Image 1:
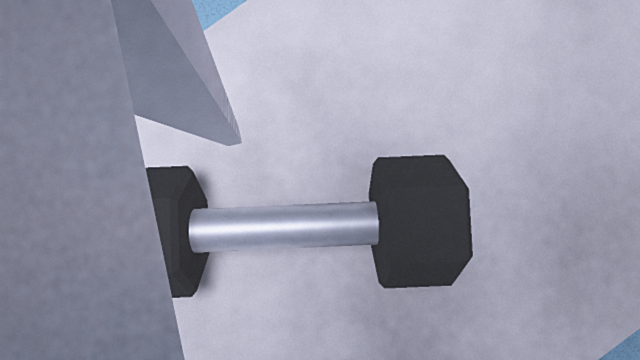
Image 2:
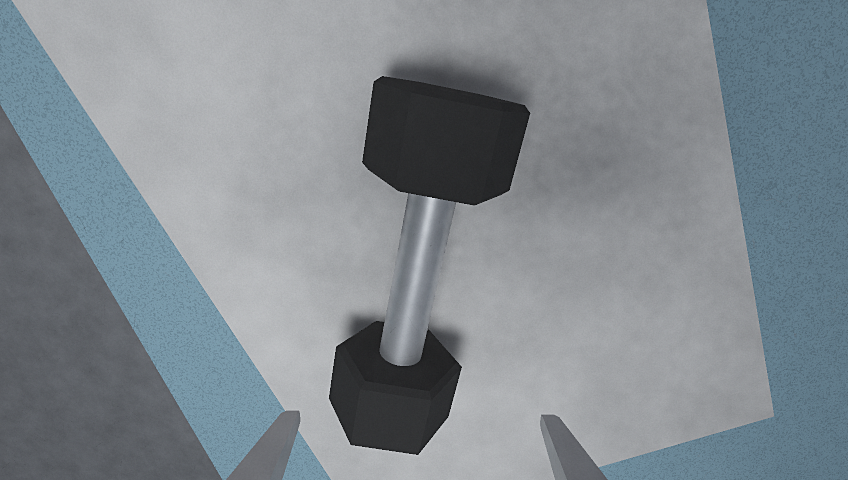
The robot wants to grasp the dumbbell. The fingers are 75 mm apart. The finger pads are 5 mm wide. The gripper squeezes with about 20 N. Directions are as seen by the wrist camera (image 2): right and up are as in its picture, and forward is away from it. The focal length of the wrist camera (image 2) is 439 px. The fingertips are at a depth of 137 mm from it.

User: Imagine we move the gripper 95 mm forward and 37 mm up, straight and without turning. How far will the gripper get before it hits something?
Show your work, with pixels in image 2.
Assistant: Path of the gripper's tip: (420, 417) to (422, 275)
Height above the table: 133 mm to 31 mm
Nothing is in the way.
Answer: All the way
